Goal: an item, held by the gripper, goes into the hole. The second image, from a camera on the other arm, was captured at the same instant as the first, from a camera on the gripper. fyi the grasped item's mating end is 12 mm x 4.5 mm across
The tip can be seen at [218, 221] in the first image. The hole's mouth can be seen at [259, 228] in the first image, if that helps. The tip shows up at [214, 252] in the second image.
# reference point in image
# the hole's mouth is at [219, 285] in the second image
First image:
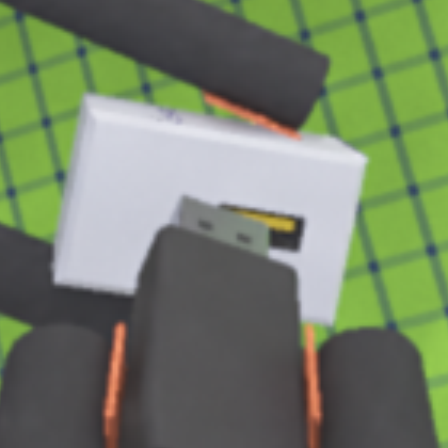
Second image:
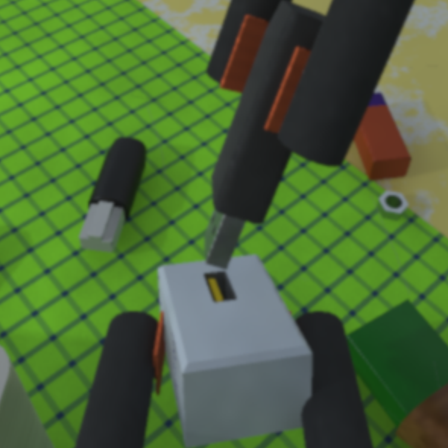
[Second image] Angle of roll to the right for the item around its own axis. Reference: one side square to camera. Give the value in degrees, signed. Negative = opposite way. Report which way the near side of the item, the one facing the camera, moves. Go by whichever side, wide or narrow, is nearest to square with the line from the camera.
+12
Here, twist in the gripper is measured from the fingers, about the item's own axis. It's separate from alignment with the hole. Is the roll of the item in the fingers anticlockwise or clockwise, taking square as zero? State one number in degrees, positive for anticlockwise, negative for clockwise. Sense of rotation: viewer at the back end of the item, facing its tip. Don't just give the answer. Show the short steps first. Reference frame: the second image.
Across its tip, its midline runs from [204, 249] to [225, 255]
Square in the fingers, that would run from [204, 251] to [224, 253]
So it's rolled about 22° clockwise
Final answer: -22
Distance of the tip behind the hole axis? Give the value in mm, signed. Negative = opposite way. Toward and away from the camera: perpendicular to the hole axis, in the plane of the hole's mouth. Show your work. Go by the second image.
The second image: tip at [214, 252], hole at [219, 285]
The first image: tip at [218, 221], hole at [259, 228]
Let g be the gap along the axis, d the offset away from the second image's camera, and s the offset to the right in the second image
s ≈ -0.9 mm
In the second image it looks 6.5 mm out along the axis: 0.87 g + 0.5 d = 6.5
In the first image it looks -3.7 mm out along the axis: 0.28 g + 0.81 d + 0.51 s = -3.7
Solving: g = 12.2 mm, d = -8.2 mm
Final answer: -8.2
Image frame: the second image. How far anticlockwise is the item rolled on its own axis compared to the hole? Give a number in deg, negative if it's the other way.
-9
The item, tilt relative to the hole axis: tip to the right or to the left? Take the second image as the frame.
left
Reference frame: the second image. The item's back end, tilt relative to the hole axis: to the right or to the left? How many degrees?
right, 21 deg
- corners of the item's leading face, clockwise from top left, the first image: [181, 192], [268, 223], [255, 250], [168, 220]
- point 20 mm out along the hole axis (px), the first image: [286, 264]
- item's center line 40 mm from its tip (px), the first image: [213, 431]
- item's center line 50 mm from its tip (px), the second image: [309, 12]
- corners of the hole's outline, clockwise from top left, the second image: [202, 273], [225, 270], [237, 299], [213, 302]
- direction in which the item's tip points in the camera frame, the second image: [-0.34, 0.89, 0.30]
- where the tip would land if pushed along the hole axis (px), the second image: [216, 306]
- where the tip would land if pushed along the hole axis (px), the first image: [206, 202]
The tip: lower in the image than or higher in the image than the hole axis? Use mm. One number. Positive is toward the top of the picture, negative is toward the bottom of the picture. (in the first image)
+3.9
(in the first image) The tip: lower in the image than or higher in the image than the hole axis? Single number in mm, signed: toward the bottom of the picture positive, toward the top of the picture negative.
-3.9
